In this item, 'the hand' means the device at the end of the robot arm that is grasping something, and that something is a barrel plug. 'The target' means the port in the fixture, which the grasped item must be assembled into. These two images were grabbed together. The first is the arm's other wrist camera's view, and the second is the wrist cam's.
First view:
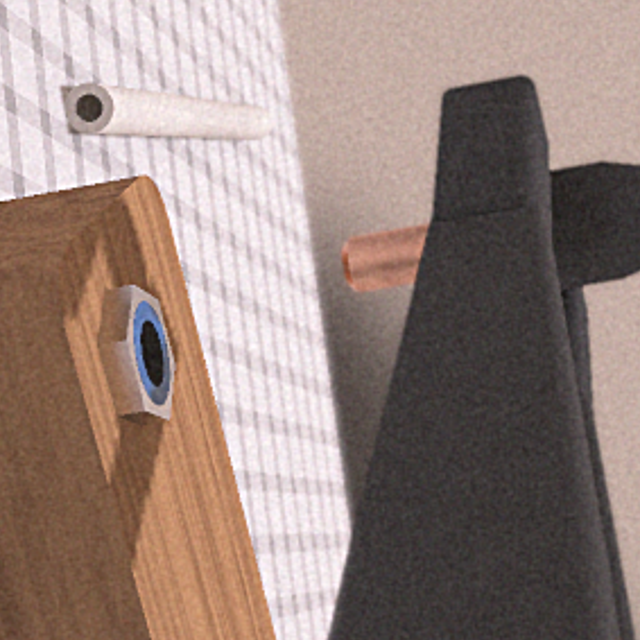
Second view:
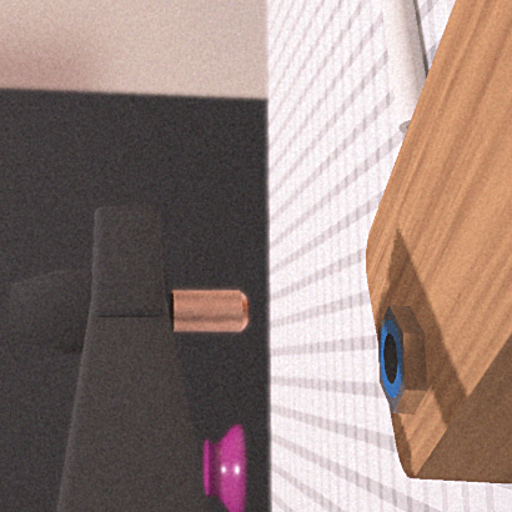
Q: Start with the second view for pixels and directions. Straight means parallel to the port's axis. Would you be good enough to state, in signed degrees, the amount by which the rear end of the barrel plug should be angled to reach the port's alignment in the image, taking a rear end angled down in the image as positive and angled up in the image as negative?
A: -3°
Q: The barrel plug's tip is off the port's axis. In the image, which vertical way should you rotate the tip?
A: Down
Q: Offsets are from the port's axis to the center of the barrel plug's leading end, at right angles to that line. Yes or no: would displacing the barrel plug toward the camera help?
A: Yes
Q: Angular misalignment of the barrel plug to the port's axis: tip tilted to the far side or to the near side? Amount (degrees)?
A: 1° to the far side
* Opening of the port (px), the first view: (152, 353)
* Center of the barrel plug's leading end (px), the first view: (347, 266)
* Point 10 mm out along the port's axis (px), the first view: (257, 334)
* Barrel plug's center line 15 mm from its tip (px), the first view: (500, 239)
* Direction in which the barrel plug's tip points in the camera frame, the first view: [-0.98, 0.17, 0.11]
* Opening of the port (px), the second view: (390, 358)
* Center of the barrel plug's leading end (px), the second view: (245, 310)
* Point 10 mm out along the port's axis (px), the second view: (313, 354)
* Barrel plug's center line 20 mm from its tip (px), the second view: (102, 310)
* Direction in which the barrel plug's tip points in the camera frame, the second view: [1.00, 0.00, 0.00]
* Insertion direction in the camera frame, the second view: [1.00, 0.04, -0.03]
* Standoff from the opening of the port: 18.1 mm
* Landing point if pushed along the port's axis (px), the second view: (376, 317)
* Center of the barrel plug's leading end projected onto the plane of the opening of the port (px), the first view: (163, 299)
